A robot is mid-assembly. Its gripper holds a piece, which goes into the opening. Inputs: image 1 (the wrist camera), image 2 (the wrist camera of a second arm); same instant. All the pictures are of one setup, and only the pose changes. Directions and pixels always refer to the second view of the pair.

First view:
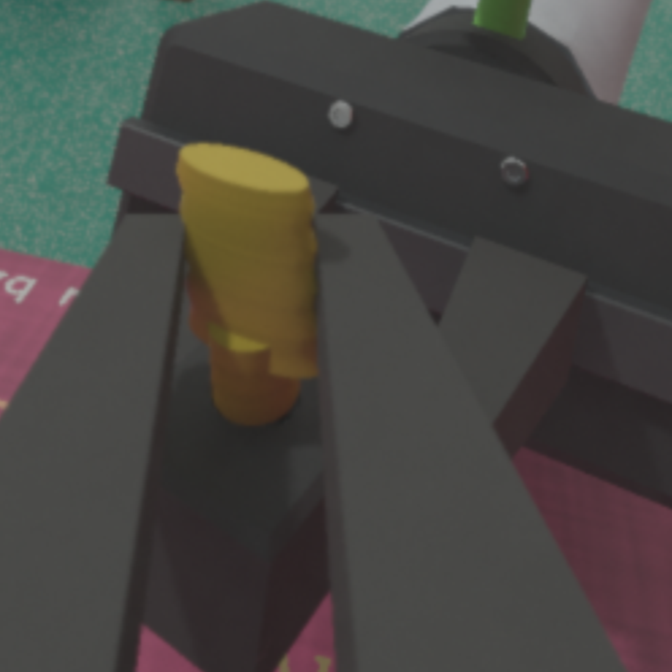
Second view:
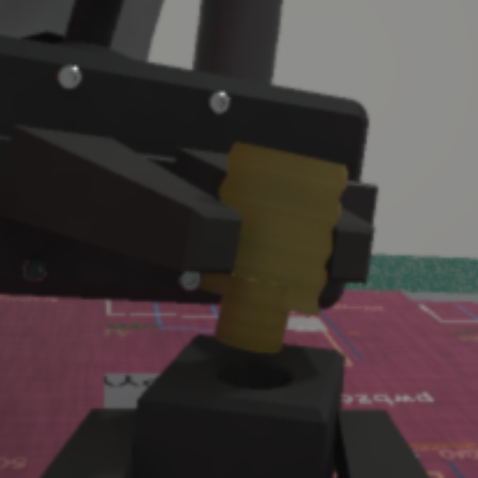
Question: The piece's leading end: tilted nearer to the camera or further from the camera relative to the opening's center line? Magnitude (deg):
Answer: 8° nearer

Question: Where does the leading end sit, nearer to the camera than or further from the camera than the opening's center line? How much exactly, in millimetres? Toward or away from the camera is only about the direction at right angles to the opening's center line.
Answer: 3.3 mm further
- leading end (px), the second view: (247, 343)
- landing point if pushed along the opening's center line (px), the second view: (245, 365)
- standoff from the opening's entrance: 3.0 mm

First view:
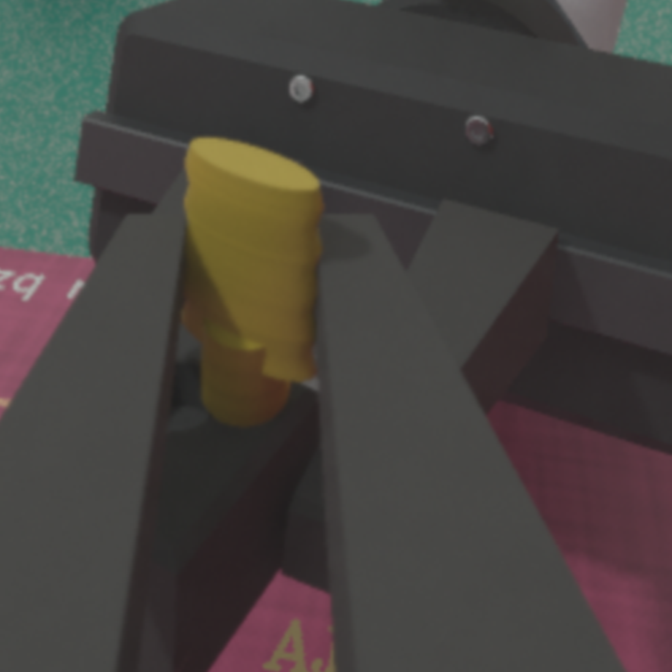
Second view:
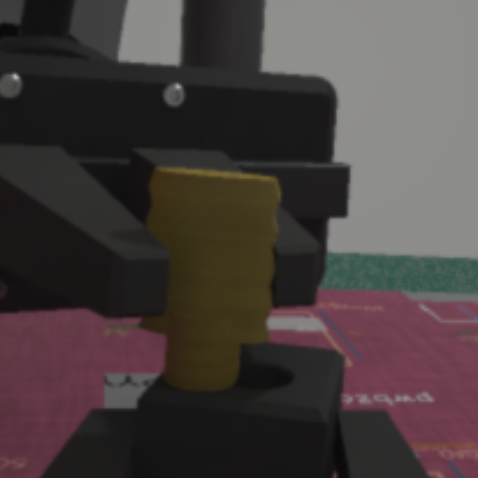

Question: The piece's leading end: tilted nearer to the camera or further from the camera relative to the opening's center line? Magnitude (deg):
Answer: 0°

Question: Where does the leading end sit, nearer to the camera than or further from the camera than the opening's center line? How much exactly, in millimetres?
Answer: 2.5 mm nearer
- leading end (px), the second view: (200, 377)
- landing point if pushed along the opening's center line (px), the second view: (200, 379)
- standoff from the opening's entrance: 0.1 mm

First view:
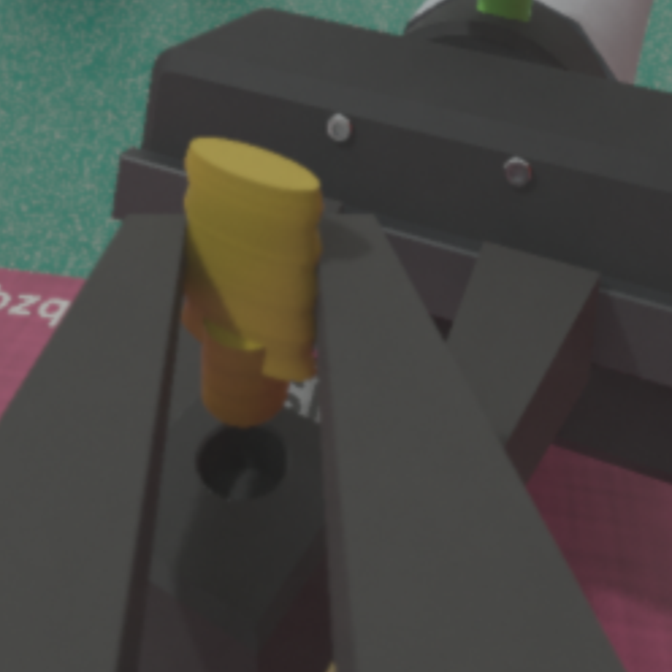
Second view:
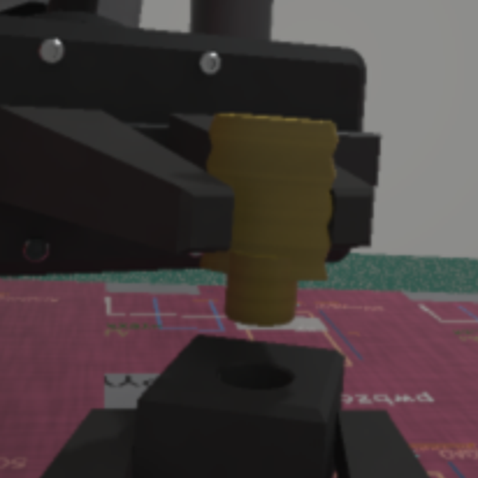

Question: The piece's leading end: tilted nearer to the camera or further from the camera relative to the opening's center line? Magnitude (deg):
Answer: 0°

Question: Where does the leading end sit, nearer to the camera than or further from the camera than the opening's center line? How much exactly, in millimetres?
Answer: 0.0 mm
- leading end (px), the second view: (259, 316)
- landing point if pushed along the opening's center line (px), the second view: (255, 374)
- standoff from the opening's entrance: 7.7 mm

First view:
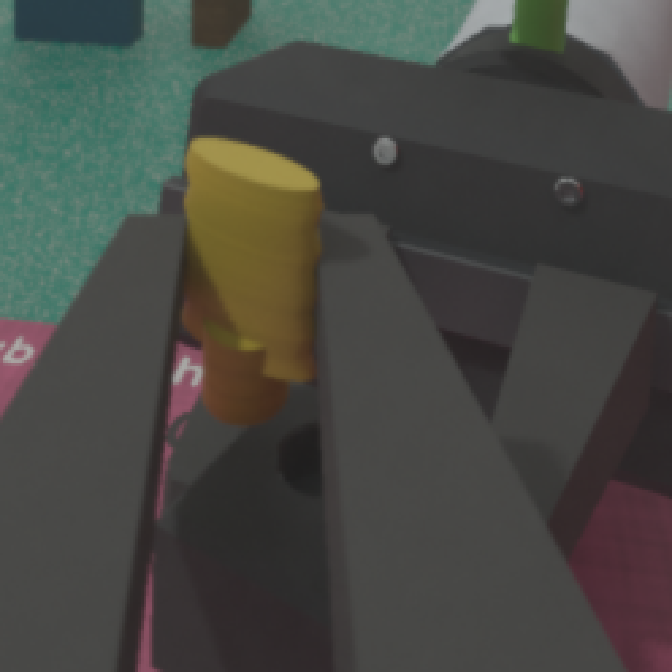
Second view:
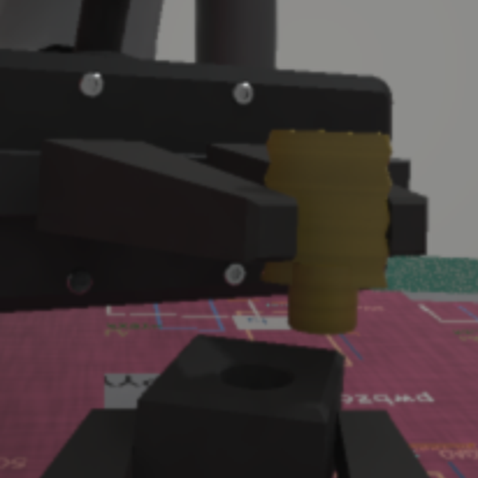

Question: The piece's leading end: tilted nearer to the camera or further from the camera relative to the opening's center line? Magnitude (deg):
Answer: 3° nearer

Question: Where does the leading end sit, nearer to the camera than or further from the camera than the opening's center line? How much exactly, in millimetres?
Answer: 2.5 mm further
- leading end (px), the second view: (322, 326)
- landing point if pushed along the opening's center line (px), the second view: (318, 372)
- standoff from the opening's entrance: 6.2 mm

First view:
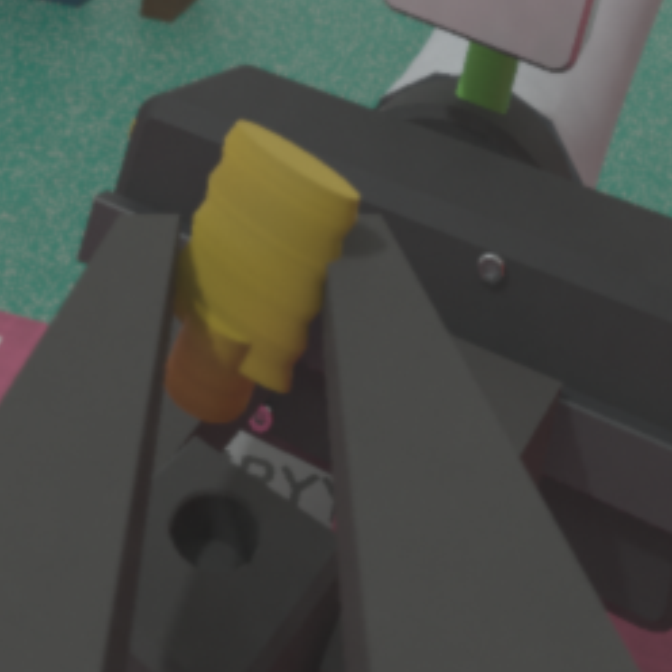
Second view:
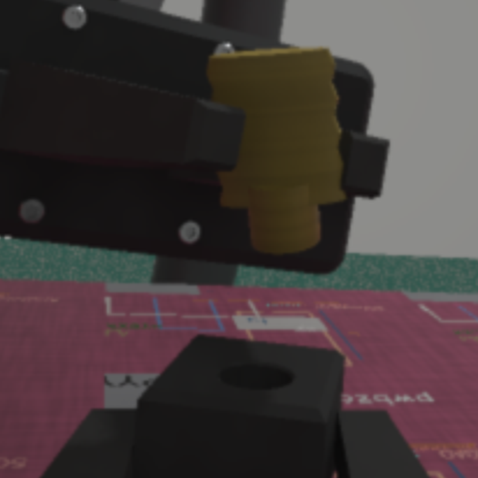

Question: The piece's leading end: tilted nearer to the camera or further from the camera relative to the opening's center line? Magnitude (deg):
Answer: 9° further

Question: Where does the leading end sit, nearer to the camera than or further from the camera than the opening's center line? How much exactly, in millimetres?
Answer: 3.8 mm further
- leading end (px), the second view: (286, 241)
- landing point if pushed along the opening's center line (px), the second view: (277, 366)
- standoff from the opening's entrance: 17.1 mm

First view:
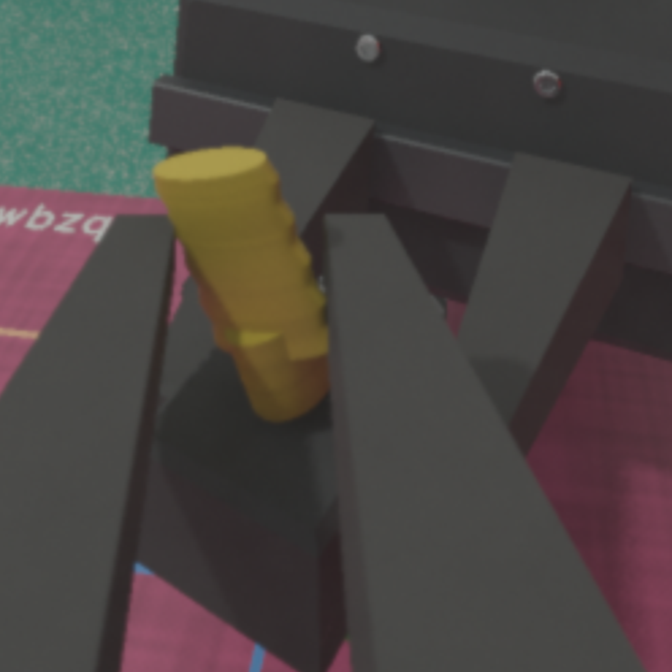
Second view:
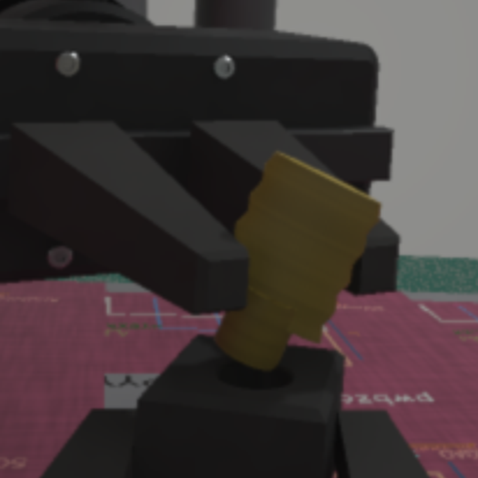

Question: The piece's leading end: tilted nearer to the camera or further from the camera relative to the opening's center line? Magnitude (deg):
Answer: 0°

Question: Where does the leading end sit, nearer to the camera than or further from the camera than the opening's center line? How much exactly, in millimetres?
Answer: 3.3 mm further
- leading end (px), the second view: (244, 351)
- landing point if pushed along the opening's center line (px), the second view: (243, 365)
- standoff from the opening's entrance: 1.8 mm
